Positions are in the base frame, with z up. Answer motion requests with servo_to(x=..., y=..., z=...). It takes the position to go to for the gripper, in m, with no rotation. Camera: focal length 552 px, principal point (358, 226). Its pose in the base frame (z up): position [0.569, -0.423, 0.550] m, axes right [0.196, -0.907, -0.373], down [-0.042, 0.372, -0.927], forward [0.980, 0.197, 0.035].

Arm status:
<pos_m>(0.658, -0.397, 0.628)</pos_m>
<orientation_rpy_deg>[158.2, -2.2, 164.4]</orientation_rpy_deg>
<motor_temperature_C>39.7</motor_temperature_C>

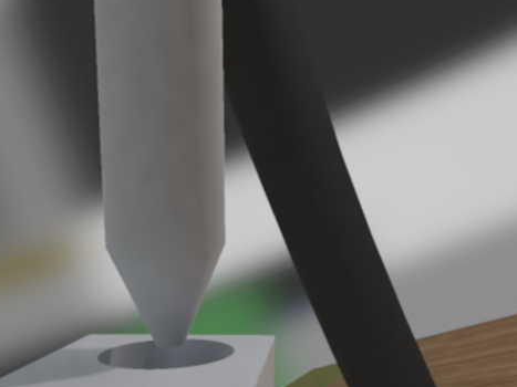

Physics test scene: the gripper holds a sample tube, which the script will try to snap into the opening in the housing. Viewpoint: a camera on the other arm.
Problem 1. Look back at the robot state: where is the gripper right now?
(0.658, -0.397, 0.628)
